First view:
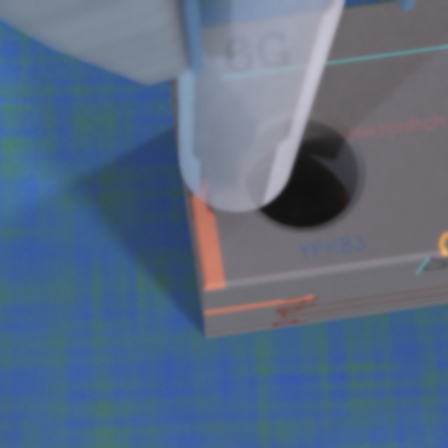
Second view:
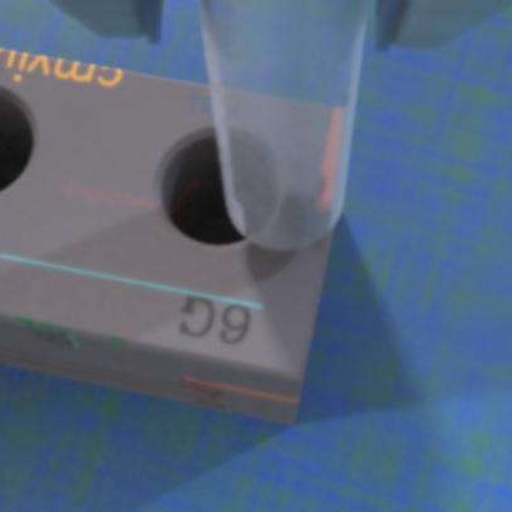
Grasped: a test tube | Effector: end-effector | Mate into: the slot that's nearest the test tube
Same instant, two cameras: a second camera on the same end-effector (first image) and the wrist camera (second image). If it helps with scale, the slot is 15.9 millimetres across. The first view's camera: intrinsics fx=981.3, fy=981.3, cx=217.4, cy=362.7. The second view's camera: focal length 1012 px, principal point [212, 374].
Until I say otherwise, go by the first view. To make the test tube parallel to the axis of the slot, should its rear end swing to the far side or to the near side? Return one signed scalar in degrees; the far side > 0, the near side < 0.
1
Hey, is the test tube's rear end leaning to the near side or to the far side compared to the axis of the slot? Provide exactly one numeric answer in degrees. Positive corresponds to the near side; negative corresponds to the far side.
1
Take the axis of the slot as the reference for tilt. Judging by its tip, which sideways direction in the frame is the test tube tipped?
Left
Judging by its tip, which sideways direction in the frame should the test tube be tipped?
Right
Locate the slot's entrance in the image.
[301, 170]
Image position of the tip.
[235, 160]
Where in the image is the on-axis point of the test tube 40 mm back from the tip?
[258, 7]
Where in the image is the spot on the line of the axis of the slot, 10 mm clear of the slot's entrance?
[308, 141]
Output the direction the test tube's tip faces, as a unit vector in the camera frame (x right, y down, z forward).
[-0.04, 0.15, 0.99]
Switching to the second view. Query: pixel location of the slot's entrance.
[219, 187]
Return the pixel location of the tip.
[284, 199]
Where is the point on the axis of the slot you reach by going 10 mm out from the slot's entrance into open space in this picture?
[215, 154]
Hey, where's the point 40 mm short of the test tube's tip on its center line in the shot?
[283, 12]
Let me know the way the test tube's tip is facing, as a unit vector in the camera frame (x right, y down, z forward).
[0.07, 0.26, 0.96]
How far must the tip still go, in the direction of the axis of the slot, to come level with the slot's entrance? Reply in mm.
3.6 mm
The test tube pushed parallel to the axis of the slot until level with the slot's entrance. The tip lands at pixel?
[284, 209]
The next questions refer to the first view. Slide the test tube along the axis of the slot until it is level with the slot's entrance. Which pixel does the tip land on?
[234, 170]
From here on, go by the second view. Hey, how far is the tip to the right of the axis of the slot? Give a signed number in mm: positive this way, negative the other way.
8.5
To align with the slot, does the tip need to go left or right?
left
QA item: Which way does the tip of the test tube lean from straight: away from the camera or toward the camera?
The tip leans 2° toward the camera.
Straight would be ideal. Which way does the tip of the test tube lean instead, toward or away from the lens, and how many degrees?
Toward the lens, 2°
